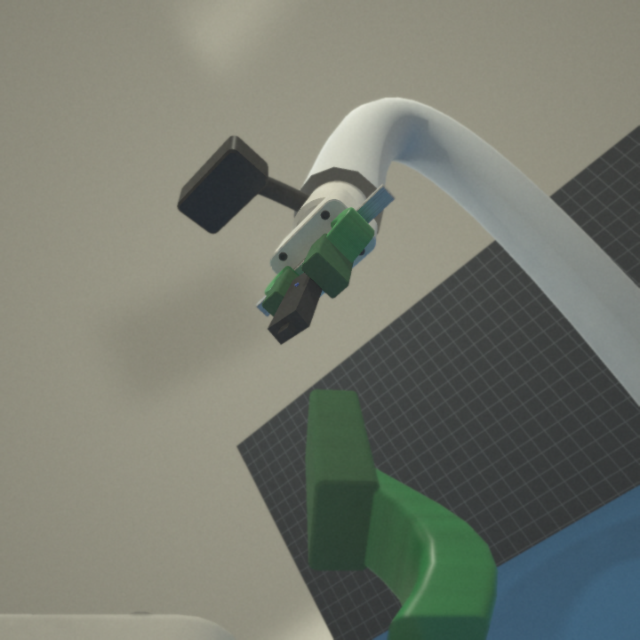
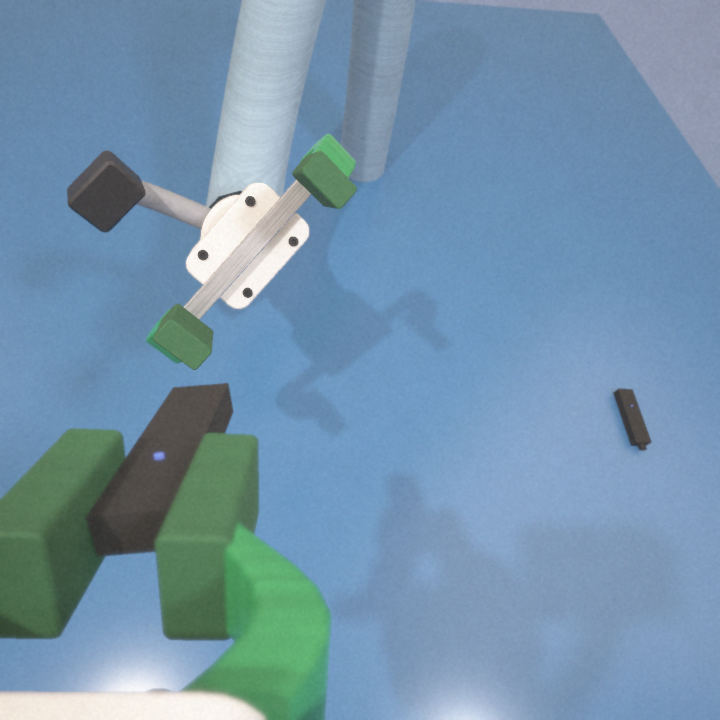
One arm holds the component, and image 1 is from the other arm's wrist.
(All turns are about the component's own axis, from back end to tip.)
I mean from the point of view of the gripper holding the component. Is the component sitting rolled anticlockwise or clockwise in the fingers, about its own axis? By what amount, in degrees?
8 degrees anticlockwise

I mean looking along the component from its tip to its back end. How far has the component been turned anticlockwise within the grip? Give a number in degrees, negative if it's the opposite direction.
-8
